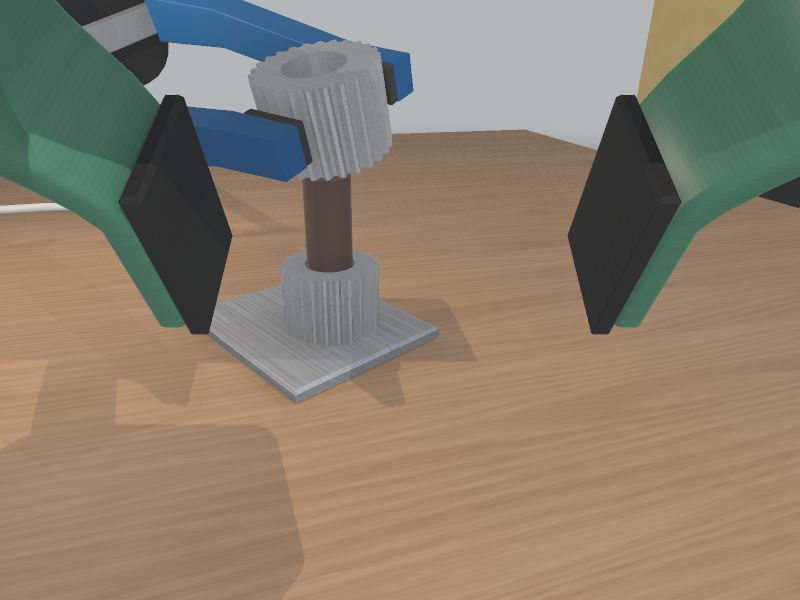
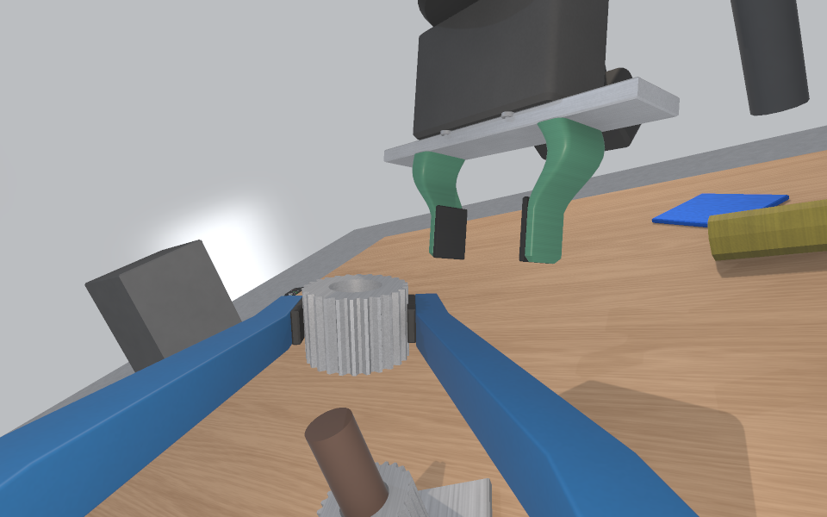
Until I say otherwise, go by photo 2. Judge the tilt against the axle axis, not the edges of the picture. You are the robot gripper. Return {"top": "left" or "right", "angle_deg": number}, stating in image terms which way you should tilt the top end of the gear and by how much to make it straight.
{"top": "left", "angle_deg": 20}
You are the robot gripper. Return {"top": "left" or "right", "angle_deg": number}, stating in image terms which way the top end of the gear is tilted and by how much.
{"top": "right", "angle_deg": 20}
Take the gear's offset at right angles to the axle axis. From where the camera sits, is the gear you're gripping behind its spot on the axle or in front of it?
Behind
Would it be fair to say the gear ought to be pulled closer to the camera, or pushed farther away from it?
pulled
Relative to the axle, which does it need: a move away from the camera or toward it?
toward
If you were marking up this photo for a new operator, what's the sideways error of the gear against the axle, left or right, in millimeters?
Right, 14.9 mm
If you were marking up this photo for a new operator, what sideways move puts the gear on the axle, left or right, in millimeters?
Left, 14.9 mm
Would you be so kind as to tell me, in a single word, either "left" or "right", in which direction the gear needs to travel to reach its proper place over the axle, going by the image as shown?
left
